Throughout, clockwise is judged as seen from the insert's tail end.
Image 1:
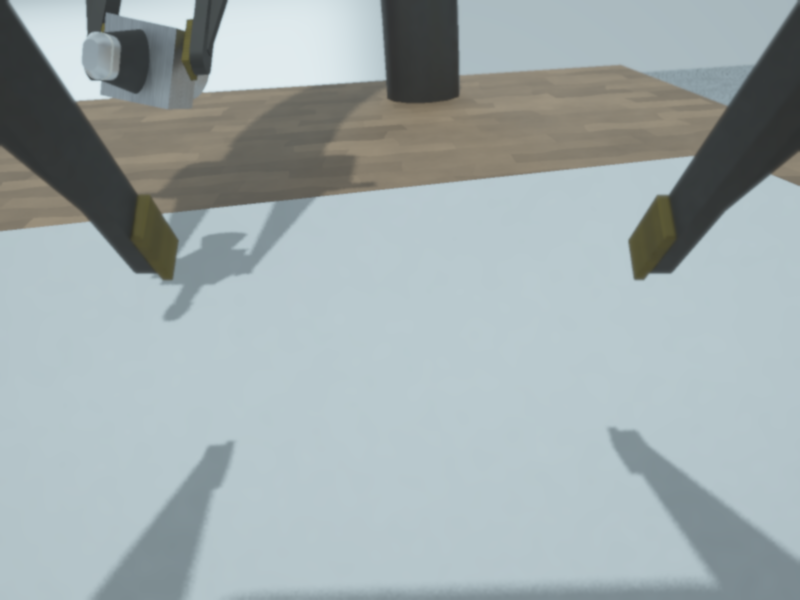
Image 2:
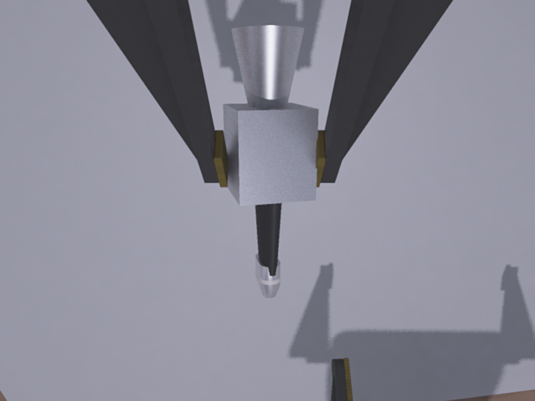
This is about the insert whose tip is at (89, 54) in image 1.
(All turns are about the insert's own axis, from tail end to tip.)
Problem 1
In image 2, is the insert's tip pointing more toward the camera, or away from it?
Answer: away

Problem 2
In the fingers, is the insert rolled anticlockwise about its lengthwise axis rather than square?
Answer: yes
